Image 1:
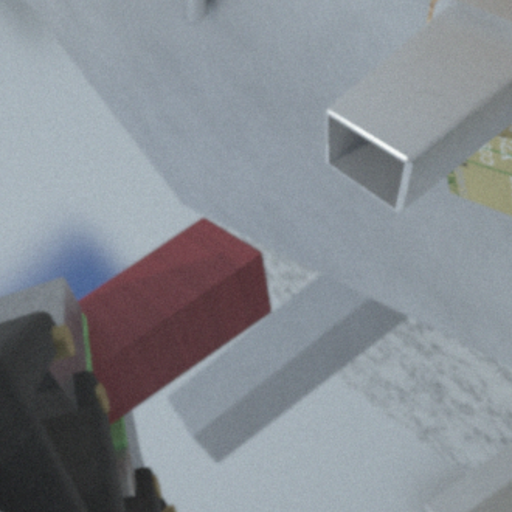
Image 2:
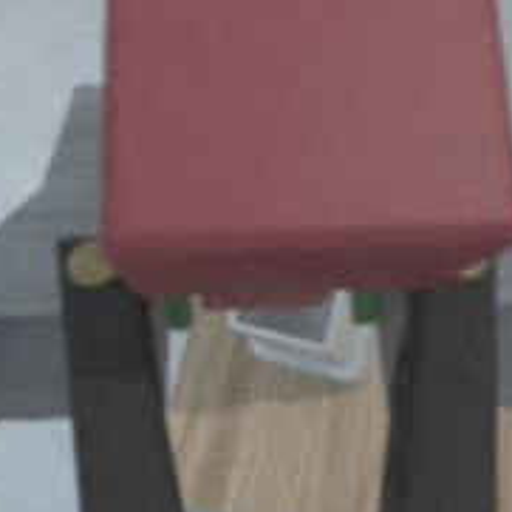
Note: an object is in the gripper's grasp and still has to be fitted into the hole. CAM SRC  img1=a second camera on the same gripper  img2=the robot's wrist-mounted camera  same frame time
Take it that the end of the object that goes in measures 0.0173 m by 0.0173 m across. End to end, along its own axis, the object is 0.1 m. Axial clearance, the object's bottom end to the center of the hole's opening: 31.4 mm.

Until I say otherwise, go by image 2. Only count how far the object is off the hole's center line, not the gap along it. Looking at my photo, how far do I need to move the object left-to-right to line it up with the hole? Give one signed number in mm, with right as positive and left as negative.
-0.8 mm
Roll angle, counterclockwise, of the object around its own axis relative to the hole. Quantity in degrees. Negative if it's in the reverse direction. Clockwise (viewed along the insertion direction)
17
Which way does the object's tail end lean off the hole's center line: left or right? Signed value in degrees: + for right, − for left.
14
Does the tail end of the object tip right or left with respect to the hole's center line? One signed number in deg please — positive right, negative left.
14
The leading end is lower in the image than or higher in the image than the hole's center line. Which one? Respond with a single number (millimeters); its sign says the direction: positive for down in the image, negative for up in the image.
0.2
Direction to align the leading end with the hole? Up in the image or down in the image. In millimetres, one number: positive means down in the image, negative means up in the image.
-0.2
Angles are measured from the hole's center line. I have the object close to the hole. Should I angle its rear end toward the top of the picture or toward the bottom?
Top
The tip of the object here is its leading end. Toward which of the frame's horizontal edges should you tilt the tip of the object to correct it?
Toward the bottom edge
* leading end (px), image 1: x=239, y=262
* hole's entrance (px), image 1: x=362, y=163
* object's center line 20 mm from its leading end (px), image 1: x=162, y=315
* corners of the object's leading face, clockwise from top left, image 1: x=207, y=218, x=262, y=252, x=271, y=307, x=220, y=271
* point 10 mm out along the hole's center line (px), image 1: x=322, y=196
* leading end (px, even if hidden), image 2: x=258, y=251
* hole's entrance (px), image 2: x=290, y=285
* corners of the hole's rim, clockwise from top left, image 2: x=257, y=228, x=346, y=248, x=325, y=346, x=233, y=322
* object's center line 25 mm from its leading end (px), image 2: x=263, y=227
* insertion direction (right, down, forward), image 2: [0.22, 0.42, 0.88]
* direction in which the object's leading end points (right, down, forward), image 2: [-0.02, 0.36, 0.93]
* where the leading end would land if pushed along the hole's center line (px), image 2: x=294, y=286
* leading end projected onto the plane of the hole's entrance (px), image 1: x=362, y=160
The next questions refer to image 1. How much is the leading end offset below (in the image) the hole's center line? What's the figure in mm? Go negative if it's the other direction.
-0.4
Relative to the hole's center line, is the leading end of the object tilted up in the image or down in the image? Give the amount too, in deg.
5° down
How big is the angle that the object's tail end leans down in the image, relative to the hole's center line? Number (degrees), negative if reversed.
-5
